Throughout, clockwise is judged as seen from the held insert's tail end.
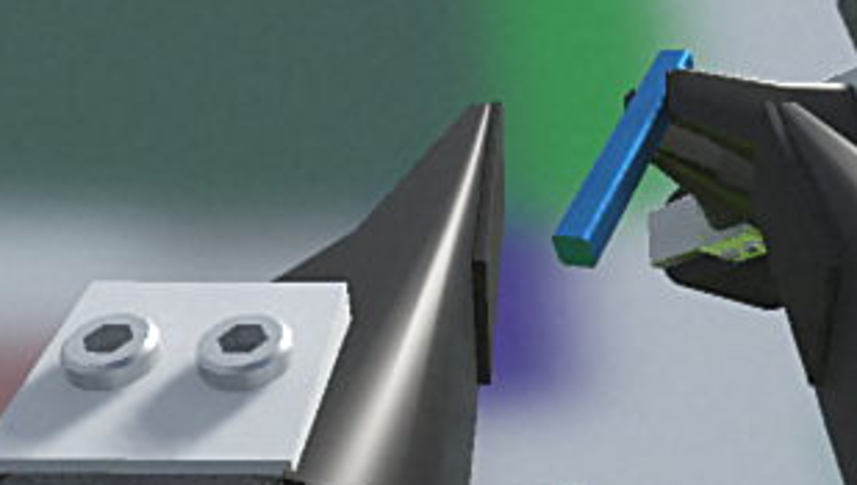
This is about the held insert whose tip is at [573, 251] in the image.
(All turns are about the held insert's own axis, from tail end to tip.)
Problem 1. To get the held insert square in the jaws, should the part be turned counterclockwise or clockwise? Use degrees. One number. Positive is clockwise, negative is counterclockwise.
+28
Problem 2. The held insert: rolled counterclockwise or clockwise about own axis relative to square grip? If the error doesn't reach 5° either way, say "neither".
Counterclockwise
